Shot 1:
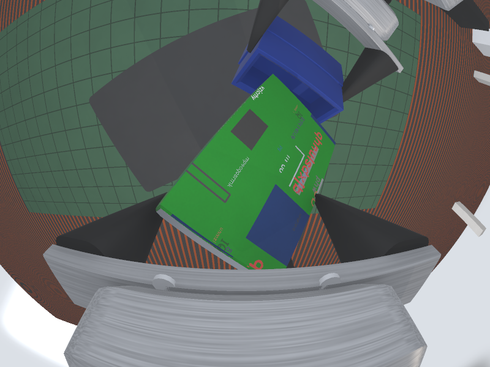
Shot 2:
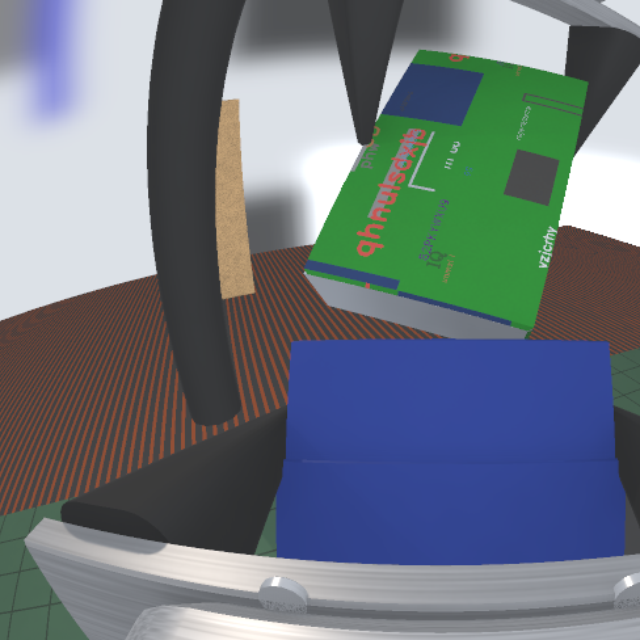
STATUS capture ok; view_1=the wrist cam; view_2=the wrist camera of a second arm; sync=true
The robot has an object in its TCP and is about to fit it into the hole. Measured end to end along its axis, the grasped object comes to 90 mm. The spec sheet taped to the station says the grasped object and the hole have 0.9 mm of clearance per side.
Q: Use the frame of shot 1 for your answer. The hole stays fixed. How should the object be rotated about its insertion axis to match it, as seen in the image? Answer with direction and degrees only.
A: counterclockwise 3 degrees
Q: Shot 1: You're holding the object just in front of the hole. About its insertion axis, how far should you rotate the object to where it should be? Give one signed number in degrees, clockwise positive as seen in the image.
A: -3°
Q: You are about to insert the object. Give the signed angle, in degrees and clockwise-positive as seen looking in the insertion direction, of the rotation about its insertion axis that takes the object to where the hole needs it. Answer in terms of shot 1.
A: -3°
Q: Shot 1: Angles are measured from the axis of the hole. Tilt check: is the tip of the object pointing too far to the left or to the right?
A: right
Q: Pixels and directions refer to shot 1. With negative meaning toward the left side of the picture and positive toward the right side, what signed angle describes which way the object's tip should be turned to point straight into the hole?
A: -15°
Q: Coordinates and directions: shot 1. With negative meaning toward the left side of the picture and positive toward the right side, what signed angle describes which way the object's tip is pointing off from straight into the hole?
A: +15°
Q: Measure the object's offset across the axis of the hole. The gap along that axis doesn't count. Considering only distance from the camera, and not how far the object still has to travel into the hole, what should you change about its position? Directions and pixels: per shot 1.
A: Move it closer to the camera
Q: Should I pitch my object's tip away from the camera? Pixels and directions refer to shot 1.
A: No.
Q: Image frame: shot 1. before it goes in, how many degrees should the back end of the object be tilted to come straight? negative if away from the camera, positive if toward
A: -9°
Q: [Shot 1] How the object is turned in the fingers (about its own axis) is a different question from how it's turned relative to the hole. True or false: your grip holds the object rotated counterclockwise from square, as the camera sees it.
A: False
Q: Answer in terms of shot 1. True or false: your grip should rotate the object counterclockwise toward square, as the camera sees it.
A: True
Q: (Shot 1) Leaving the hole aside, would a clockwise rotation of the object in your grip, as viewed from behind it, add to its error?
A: Yes
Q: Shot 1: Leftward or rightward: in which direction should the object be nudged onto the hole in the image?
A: Leftward
